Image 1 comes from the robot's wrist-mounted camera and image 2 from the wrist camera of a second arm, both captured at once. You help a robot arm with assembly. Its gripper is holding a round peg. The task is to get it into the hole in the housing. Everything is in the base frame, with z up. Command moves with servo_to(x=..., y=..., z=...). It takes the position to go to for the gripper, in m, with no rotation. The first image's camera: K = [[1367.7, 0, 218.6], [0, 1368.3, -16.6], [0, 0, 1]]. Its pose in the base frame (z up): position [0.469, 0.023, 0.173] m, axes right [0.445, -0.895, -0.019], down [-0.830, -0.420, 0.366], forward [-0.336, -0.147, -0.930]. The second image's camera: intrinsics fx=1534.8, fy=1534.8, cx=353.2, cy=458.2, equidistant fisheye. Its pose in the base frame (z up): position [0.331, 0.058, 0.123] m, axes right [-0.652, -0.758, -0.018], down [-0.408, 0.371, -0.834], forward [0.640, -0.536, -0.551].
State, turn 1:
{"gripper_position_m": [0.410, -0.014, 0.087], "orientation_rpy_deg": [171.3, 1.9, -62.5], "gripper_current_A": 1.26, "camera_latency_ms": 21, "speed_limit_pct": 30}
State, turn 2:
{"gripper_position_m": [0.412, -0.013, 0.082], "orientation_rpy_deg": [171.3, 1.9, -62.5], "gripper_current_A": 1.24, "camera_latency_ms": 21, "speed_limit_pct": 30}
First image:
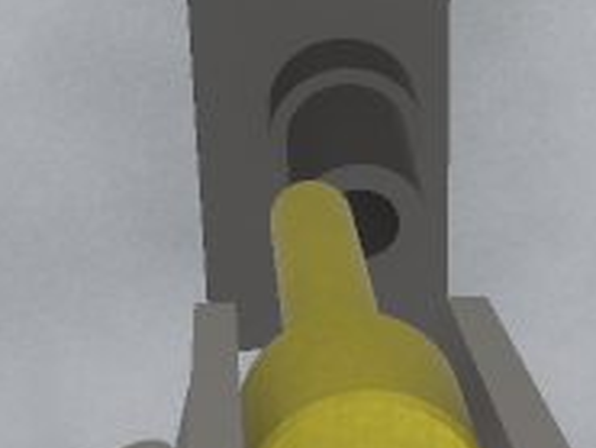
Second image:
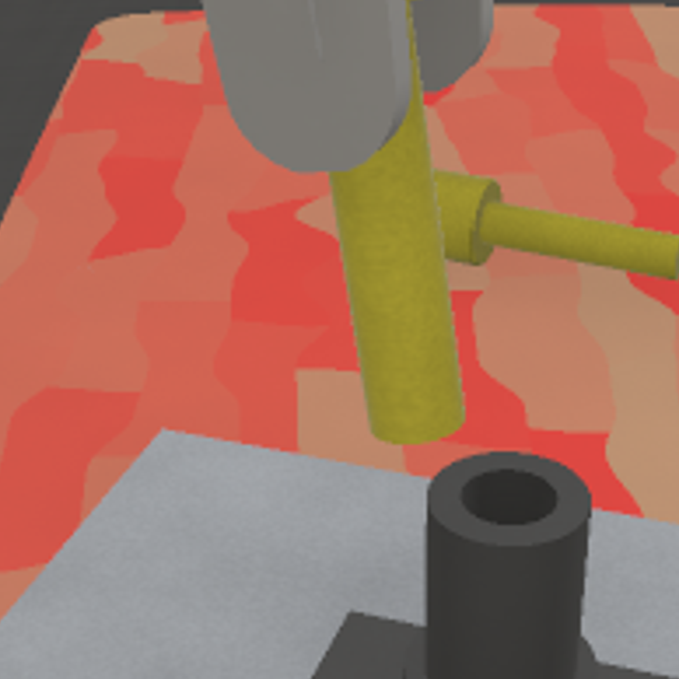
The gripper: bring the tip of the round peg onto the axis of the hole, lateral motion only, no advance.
servo_to(x=0.409, y=-0.021, z=0.082)
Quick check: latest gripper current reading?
1.24 A
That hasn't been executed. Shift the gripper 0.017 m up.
servo_to(x=0.412, y=-0.013, z=0.099)
